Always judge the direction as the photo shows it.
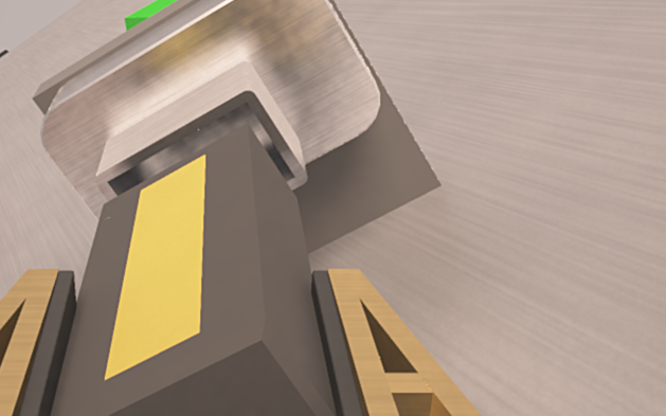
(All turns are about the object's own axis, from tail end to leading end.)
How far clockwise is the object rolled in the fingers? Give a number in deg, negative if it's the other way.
-31.9
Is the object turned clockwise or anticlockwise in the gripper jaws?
Anticlockwise
